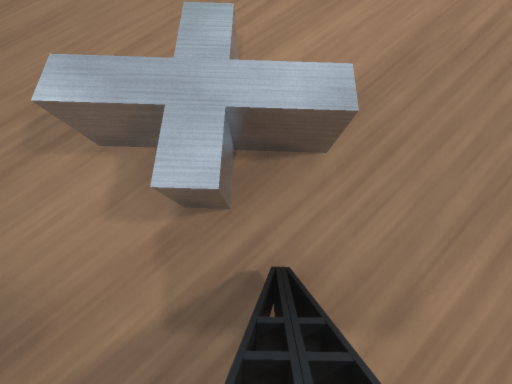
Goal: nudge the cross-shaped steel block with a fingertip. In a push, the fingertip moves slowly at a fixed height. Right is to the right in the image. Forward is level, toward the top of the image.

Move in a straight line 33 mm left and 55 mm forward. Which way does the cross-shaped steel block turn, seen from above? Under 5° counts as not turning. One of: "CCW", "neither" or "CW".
CW

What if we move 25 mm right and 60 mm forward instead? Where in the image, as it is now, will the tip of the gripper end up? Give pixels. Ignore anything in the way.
(327, 145)
